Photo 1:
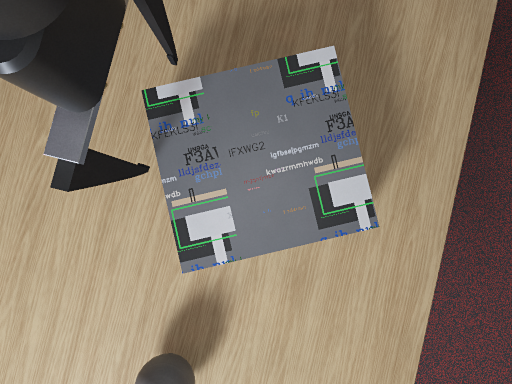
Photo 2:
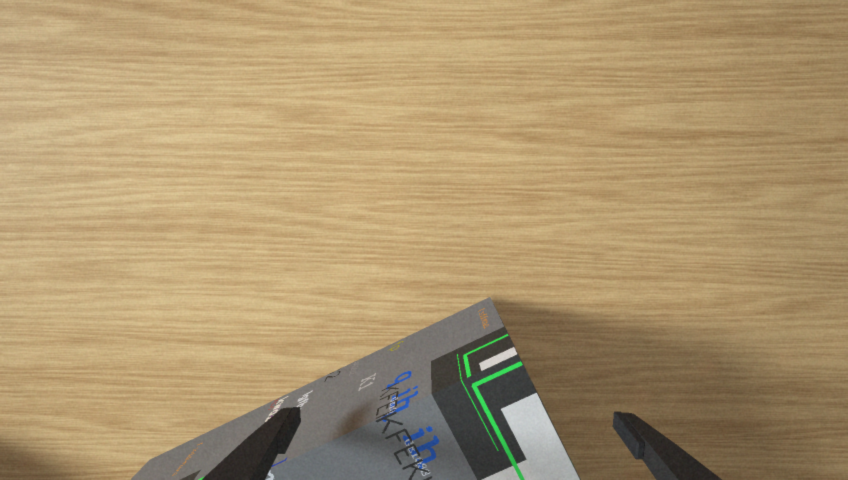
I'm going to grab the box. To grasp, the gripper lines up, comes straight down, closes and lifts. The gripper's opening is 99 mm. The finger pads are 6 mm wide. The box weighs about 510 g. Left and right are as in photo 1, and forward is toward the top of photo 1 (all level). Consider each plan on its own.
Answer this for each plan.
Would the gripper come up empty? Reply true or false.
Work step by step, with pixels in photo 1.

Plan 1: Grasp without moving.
Open fingertips: (147, 165) and (174, 65)
Their height above the table: 59 mm
Way in: clear.
The fingers overlap it by 4 mm from their tips.
They meet a corner or a slope.
That's too steep for friction to hold.
Answer: true

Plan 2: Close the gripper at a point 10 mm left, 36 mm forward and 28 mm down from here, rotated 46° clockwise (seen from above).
Open fingertips: (118, 112) and (201, 65)
Their height above the table: 31 mm
Way in: clear.
Between the pads: nothing. They close 5 mm to the side of it.
Answer: true
